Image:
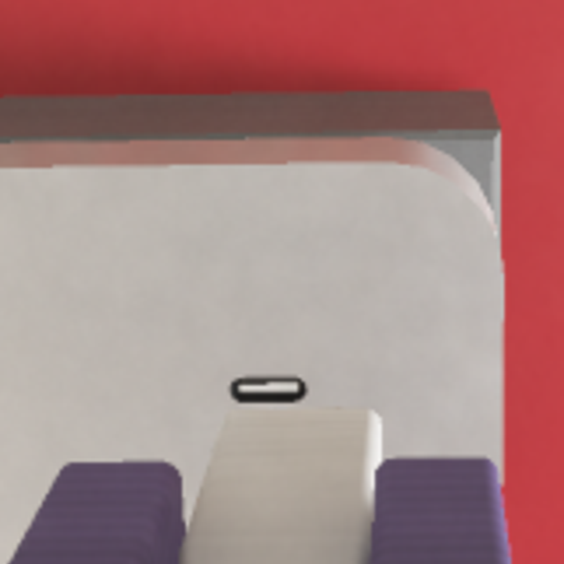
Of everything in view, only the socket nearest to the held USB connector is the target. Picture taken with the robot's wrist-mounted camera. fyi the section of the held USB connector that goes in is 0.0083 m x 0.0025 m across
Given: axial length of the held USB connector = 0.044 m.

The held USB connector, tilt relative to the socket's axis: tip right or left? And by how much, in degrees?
0.0 degrees
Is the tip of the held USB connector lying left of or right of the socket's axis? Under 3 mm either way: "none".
Right
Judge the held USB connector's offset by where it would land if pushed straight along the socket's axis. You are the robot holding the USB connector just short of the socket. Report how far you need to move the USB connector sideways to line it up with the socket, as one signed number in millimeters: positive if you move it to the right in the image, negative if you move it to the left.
-4.5 mm
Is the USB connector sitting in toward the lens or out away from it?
in
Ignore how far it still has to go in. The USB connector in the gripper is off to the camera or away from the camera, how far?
To the camera, 5.4 mm.
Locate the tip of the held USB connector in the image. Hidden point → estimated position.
[306, 417]
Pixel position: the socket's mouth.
[268, 389]
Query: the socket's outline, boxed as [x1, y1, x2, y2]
[229, 376, 307, 402]
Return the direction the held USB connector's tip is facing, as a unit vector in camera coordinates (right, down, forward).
[0.01, -0.40, 0.92]
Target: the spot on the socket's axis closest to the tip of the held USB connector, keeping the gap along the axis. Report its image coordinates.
[251, 457]
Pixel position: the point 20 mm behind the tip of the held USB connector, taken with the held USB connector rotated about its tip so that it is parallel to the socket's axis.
[293, 492]
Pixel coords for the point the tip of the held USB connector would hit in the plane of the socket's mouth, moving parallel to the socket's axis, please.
[317, 353]
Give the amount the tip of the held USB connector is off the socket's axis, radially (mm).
7.0
